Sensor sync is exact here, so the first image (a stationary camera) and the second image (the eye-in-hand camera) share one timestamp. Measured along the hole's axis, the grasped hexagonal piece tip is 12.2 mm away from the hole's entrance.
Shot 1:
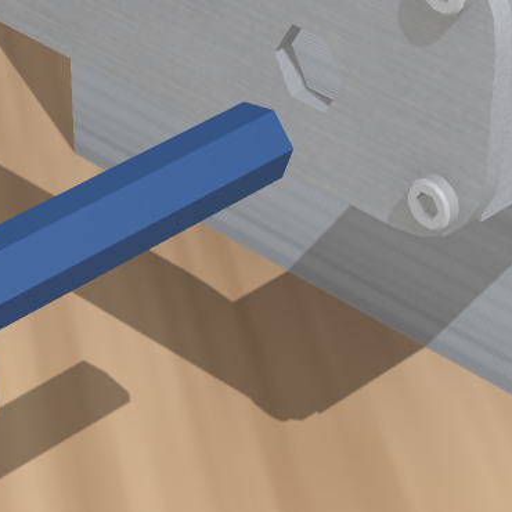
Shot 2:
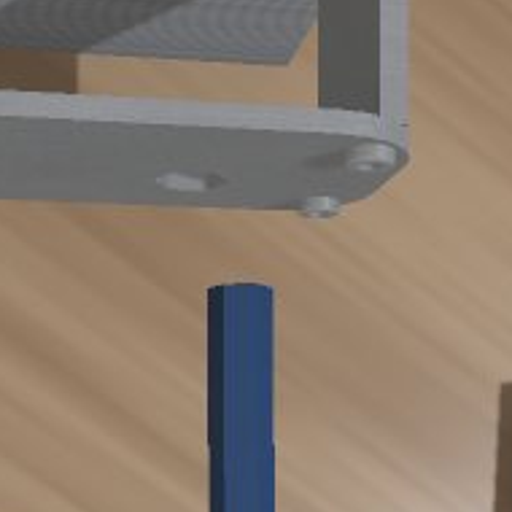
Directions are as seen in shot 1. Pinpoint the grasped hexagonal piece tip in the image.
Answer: (263, 139)

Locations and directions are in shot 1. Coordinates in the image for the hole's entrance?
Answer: (308, 68)

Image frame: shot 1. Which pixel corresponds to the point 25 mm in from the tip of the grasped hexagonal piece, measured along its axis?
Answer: (58, 246)

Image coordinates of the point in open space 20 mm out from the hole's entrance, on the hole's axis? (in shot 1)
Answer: (157, 143)

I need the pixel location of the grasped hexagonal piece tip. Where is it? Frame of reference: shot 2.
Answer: (240, 288)

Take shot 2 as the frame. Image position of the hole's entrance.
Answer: (191, 181)

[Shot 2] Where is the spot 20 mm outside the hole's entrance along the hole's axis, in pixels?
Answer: (191, 353)

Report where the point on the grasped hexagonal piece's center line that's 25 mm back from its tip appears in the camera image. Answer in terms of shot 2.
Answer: (241, 501)

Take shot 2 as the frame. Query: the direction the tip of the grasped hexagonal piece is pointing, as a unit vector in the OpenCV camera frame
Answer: [-0.01, -1.00, 0.00]

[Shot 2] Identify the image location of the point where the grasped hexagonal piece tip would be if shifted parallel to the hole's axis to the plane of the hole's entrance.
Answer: (240, 184)

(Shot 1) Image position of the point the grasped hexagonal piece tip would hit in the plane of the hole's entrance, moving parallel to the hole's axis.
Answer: (353, 93)

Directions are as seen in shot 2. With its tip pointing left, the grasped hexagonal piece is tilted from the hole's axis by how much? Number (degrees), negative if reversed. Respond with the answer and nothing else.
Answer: 0

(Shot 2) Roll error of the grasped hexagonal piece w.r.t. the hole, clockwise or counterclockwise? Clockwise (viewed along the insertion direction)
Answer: Counterclockwise

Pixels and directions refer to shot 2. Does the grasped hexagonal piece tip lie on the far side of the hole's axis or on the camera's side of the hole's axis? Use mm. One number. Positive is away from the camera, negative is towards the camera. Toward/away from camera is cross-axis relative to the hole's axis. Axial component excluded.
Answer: 1.2
